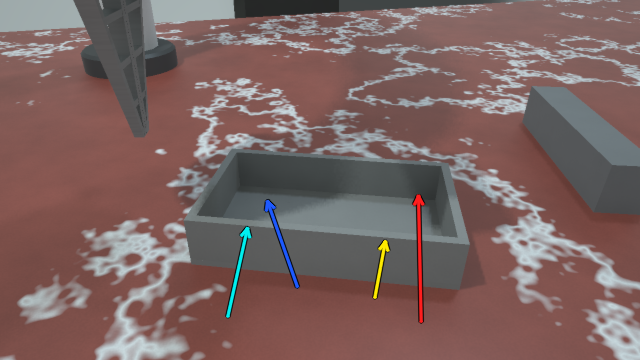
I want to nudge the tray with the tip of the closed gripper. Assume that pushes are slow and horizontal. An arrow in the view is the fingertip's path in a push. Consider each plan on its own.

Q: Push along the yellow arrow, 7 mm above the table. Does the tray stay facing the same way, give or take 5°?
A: No

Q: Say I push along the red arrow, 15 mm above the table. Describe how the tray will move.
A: It slides, and turns counterclockwise by about 35° (seen from above).
